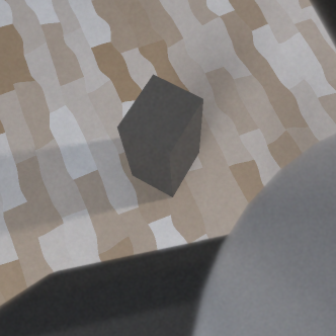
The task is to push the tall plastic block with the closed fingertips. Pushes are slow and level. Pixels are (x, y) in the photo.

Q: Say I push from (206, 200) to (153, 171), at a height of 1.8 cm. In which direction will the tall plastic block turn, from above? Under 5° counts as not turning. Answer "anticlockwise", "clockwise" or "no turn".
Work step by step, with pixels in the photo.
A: In the photo, it goes mostly left.
The center of mass is at (163, 141). Projected to the push's height, it's at (164, 151).
The push's line passes below the center of mass.
Pushing left, below the center of mass, turns it clockwise.
Answer: clockwise
